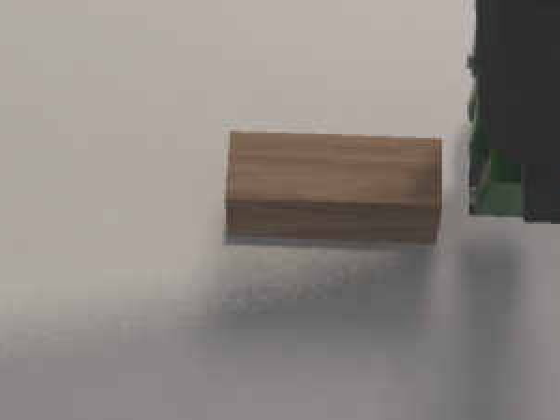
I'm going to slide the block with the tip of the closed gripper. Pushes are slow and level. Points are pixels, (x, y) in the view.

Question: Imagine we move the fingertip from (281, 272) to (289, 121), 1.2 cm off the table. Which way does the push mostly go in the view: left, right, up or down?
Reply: up

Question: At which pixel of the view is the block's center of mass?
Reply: (333, 187)

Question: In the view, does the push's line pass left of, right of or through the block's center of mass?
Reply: Left of it

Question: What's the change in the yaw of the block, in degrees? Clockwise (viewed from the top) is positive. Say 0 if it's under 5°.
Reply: 60
